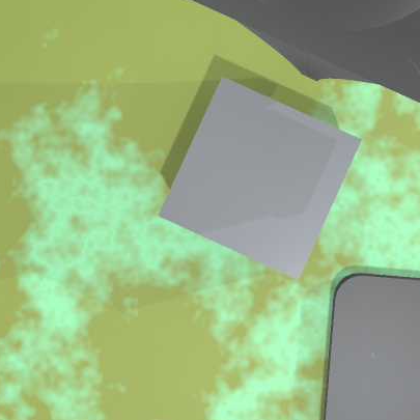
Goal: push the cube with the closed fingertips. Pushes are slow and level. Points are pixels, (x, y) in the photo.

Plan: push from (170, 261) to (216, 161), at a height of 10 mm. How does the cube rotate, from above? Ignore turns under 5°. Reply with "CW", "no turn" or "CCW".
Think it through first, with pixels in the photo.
In the photo, it goes mostly up.
The center of mass is at (263, 180).
The push's line passes left of the center of mass.
Pushing up, left of the center of mass, turns it clockwise.
Answer: CW
